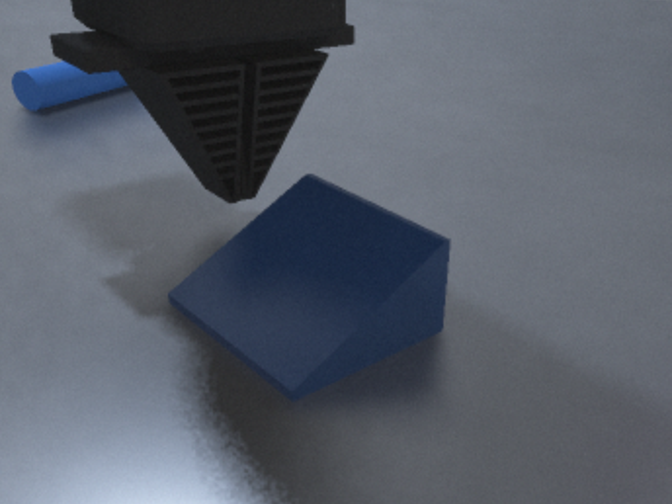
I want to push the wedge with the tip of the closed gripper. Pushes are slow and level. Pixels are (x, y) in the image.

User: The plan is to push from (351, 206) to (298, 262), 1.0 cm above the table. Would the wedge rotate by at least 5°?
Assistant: Yes.
